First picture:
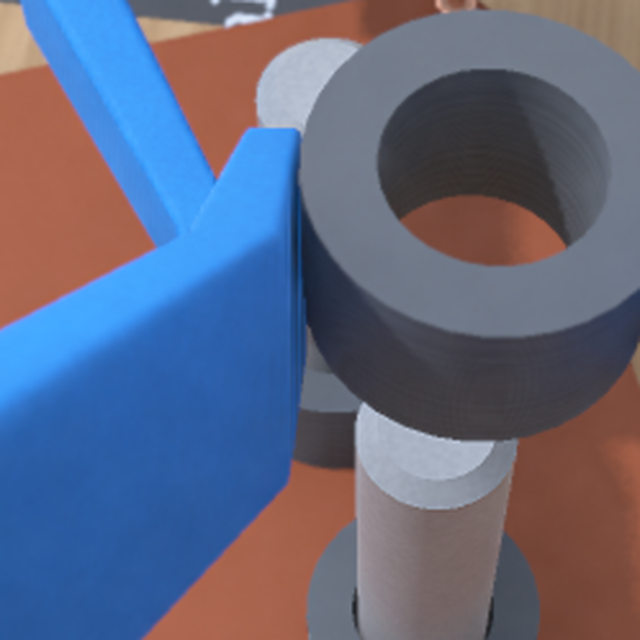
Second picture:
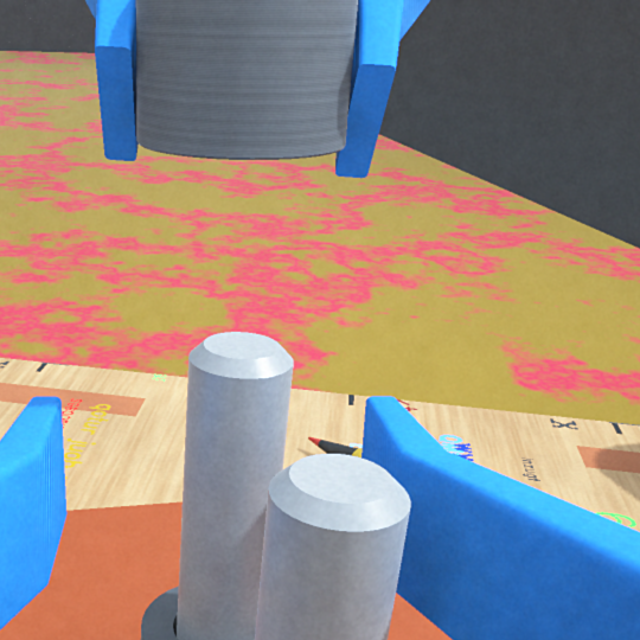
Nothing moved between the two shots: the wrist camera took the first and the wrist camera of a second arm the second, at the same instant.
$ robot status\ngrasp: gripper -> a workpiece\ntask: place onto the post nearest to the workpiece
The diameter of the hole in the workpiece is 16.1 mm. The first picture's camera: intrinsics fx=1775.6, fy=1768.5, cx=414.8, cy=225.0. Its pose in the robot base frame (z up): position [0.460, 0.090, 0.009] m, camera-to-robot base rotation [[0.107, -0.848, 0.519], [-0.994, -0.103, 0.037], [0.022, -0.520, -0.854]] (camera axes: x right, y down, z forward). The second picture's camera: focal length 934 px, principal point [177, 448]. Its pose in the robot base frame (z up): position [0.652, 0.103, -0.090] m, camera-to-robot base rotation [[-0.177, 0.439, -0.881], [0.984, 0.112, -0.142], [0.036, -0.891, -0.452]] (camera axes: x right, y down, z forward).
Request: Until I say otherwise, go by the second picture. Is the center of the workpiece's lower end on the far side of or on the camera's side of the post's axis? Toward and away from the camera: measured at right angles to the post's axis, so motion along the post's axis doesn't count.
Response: far side
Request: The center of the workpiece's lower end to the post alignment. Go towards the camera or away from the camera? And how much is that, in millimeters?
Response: 1 mm towards
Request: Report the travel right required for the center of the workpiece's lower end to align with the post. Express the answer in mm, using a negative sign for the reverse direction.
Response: 2
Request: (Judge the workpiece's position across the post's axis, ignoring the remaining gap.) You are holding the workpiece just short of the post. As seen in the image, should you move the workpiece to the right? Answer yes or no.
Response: Yes
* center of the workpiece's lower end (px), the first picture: [474, 284]
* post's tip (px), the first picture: [437, 424]
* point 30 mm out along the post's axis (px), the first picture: [450, 256]
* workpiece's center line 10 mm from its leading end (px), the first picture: [485, 218]
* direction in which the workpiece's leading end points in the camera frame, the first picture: [-0.05, 0.51, 0.86]
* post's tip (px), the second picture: [241, 345]
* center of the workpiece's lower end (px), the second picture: [240, 143]
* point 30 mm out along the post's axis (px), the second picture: [257, 121]
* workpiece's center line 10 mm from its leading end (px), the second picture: [243, 59]
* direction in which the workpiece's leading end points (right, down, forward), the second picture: [-0.01, 0.90, 0.44]
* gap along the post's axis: 27 mm
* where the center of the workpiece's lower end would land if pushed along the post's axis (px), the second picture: [227, 342]
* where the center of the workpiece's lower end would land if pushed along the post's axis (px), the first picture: [459, 432]
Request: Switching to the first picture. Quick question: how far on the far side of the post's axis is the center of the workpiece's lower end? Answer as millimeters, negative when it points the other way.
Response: -1
